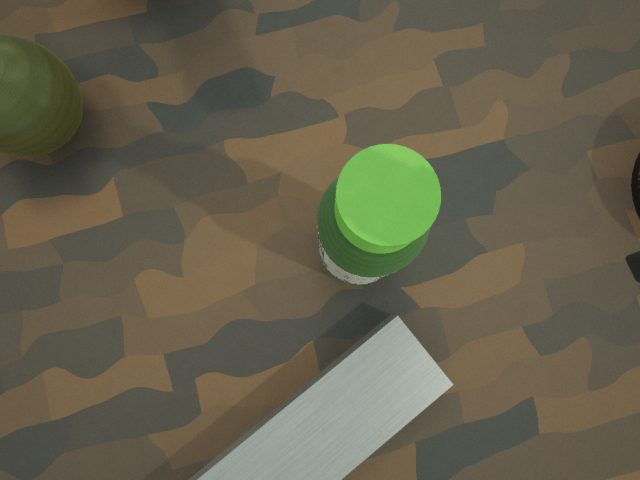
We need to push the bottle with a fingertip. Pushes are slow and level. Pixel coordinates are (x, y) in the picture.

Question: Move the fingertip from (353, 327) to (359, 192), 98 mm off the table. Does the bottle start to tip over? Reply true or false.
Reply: true
